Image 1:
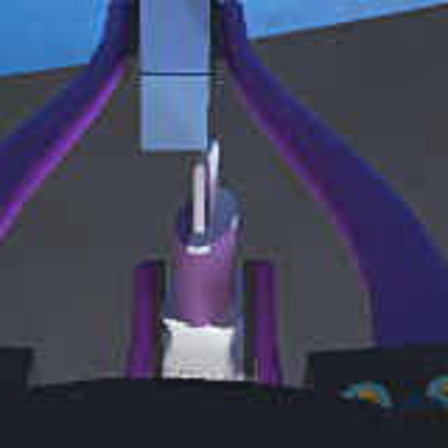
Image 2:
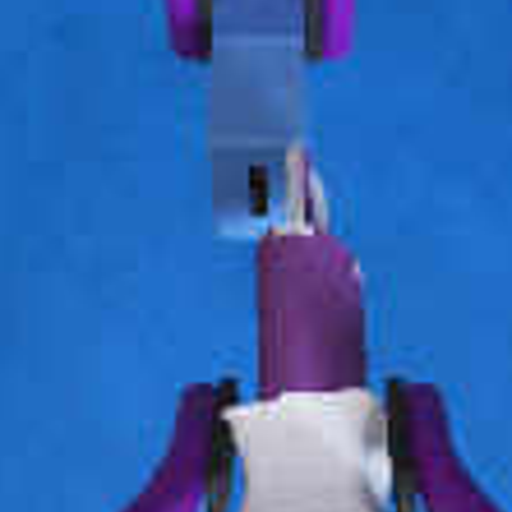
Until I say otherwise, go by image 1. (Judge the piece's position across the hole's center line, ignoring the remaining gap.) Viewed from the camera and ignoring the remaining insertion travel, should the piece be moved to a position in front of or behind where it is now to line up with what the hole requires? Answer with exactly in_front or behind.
behind
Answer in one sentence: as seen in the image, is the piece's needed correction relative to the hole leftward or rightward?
Its needed correction is leftward.
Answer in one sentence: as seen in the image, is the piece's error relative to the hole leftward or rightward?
Its error is rightward.
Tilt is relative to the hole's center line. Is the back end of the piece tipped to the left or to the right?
right
